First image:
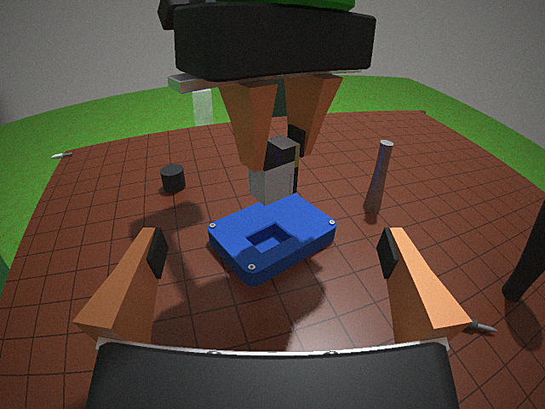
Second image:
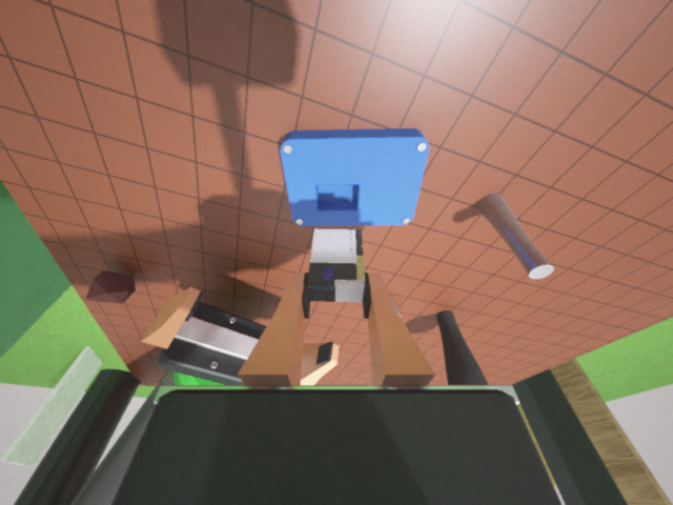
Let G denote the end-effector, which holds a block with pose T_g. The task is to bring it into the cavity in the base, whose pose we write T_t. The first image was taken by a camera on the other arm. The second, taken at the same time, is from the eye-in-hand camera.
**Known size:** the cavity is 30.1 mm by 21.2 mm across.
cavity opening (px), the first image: [268, 236]
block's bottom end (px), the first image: [273, 192]
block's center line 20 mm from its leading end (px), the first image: [273, 168]
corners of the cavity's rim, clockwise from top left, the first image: [245, 236], [275, 222], [291, 236], [261, 252]
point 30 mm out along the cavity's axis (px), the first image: [269, 206]
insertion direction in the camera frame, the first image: [-0.02, 0.80, 0.59]
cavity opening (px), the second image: [337, 199]
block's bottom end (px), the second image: [338, 241]
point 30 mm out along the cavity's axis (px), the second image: [336, 224]
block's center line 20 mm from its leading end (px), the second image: [337, 265]
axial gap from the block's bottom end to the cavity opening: 43.1 mm
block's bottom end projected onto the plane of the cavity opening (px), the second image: [338, 202]
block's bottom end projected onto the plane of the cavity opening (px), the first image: [271, 237]
